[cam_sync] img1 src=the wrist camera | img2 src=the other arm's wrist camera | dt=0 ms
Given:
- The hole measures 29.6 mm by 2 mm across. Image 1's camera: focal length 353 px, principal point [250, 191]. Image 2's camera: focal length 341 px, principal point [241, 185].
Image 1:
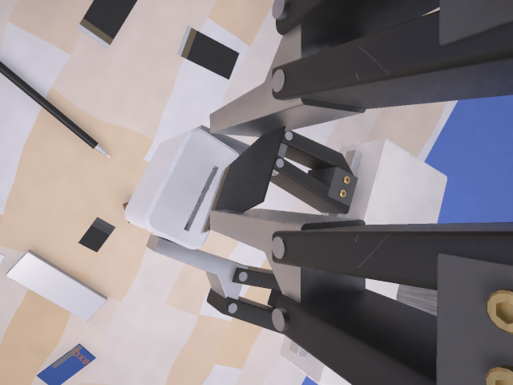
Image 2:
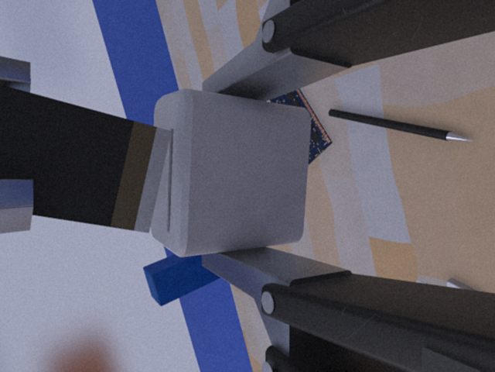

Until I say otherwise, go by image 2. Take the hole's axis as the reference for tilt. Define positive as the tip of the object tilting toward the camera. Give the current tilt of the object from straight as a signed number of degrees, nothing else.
10.6

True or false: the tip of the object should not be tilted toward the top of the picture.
False

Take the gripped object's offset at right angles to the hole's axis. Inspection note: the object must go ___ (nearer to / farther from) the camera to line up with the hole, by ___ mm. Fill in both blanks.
Farther from, 3.3 mm

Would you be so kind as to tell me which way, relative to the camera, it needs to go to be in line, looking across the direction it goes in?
Away from the camera

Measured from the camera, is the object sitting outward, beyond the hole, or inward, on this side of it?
Inward
